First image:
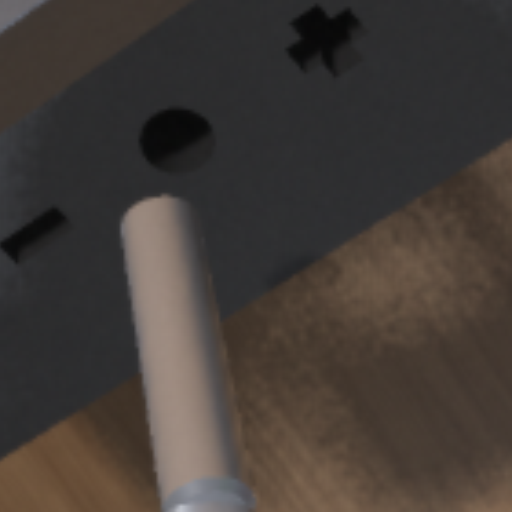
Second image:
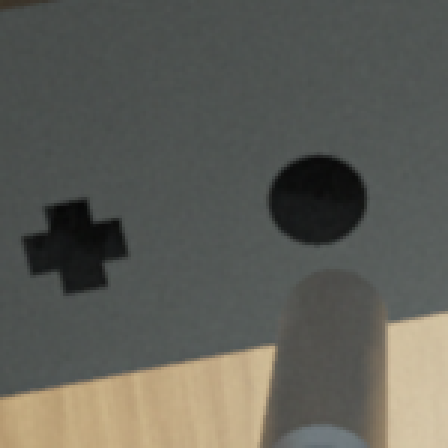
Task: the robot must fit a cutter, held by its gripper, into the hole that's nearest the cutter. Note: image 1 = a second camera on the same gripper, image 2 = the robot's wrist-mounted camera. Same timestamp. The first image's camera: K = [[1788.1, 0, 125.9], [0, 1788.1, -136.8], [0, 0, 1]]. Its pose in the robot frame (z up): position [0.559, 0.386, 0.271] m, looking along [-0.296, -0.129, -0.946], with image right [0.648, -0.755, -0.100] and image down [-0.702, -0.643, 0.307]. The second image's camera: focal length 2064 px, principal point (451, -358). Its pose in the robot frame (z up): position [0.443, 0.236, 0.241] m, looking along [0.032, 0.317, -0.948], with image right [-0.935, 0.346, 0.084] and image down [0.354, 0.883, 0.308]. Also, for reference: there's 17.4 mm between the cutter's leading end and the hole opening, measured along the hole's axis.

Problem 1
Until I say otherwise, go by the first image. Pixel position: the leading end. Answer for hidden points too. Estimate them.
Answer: (159, 220)
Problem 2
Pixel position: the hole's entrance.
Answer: (177, 141)
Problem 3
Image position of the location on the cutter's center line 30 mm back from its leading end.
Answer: (198, 447)
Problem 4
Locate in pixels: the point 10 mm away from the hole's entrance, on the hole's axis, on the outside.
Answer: (175, 186)
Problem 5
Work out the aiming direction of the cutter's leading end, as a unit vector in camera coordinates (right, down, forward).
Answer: [-0.11, -0.55, 0.83]
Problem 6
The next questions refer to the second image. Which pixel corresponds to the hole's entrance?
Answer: (317, 200)
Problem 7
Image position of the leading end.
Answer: (334, 319)
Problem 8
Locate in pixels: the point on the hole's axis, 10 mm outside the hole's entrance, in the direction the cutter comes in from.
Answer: (318, 259)
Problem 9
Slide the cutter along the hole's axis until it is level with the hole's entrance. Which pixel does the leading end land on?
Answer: (330, 210)
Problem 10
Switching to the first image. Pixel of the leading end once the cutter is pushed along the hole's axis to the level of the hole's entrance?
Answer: (164, 138)
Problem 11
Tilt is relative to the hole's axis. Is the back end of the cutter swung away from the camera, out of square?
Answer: Yes
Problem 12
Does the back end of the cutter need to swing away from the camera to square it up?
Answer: No
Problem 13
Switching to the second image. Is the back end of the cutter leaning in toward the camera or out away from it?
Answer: toward
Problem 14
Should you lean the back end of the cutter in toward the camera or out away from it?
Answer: away
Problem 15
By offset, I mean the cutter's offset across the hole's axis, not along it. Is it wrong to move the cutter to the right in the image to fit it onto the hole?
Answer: Yes
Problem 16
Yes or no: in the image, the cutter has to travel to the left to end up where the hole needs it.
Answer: Yes
